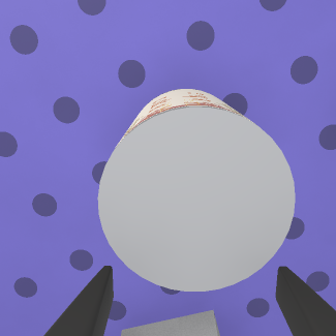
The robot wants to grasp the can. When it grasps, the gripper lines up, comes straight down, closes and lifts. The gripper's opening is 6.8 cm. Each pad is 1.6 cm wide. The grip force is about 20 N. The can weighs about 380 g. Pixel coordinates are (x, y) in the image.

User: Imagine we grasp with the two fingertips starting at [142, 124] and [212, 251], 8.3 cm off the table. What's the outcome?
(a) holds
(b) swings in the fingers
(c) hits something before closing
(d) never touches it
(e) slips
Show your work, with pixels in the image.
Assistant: Way in: a finger hits the can at [205, 289].
Answer: c
